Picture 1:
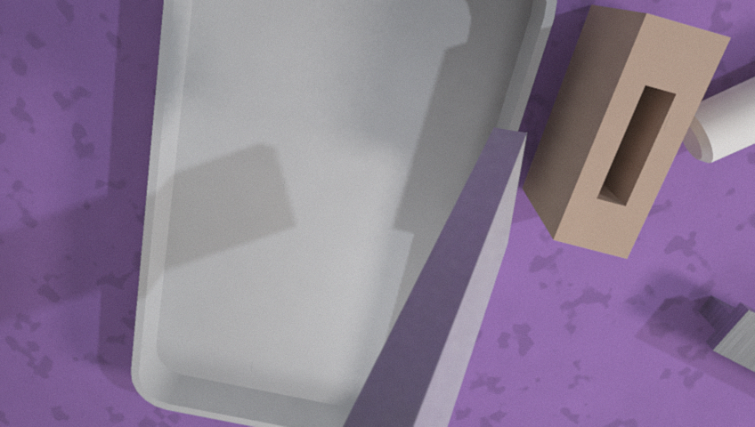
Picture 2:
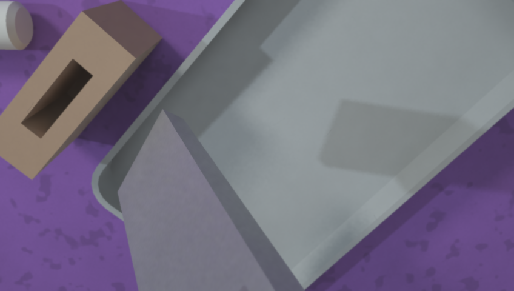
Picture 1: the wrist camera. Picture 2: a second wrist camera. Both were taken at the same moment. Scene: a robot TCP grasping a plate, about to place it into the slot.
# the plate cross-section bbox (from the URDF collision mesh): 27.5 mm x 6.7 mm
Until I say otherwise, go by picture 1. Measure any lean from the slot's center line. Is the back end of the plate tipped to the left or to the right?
left
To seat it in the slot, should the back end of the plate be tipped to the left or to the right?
right
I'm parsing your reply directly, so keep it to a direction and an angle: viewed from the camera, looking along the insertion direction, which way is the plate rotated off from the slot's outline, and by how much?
counterclockwise 11.3°
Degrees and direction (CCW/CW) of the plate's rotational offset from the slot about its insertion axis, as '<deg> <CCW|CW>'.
11.3 CCW
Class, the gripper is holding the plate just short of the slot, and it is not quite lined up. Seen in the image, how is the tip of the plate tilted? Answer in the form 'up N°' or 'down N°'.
up 9.9°
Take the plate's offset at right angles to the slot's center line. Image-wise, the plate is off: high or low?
Low
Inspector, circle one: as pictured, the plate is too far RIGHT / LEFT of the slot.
Left
